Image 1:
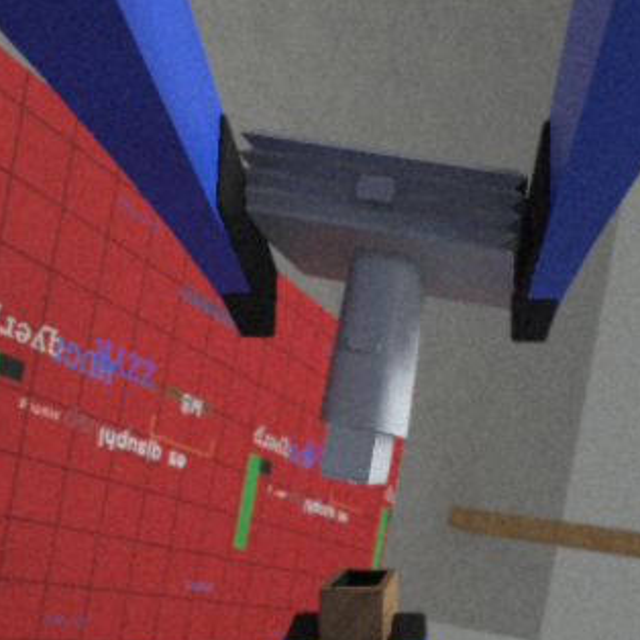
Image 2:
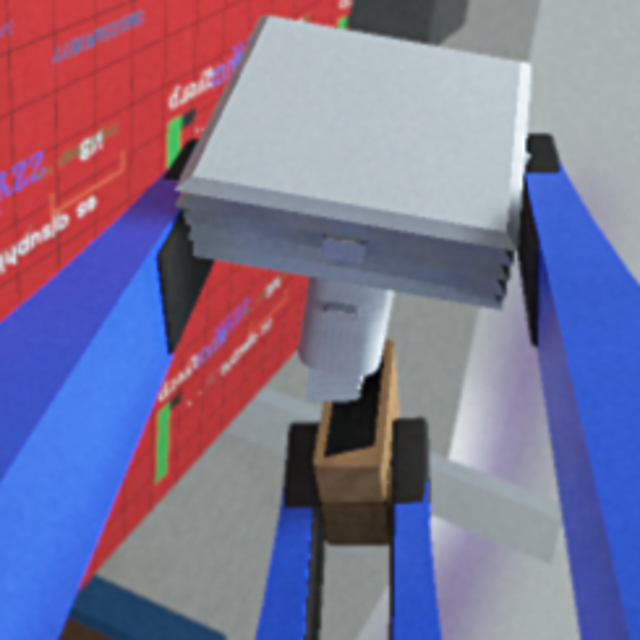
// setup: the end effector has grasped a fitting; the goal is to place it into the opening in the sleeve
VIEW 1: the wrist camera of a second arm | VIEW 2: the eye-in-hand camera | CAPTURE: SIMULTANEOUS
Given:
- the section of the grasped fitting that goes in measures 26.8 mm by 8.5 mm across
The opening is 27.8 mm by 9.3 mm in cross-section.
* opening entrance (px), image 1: [360, 577]
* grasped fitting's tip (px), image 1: [356, 480]
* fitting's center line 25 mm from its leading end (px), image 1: [378, 347]
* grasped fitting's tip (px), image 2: [343, 351]
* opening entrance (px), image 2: [356, 399]
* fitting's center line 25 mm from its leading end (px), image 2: [357, 247]
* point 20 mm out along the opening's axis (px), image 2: [347, 326]
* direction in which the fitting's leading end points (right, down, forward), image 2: [-0.16, 0.79, 0.59]
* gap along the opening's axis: 19.9 mm
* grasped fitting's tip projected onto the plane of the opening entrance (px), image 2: [352, 424]
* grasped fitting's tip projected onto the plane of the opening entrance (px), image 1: [357, 581]
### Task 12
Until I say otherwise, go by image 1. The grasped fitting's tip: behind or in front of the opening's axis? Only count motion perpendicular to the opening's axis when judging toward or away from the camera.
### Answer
in front
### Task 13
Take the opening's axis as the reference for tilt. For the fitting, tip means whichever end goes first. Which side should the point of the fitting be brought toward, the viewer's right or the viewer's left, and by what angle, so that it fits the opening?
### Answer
The viewer's right, 10°
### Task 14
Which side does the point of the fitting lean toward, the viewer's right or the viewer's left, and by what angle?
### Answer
The viewer's left, 10°
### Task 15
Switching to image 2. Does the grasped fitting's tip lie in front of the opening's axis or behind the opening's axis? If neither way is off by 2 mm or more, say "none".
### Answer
in front
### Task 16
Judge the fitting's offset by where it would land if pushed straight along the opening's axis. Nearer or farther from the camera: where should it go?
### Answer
farther
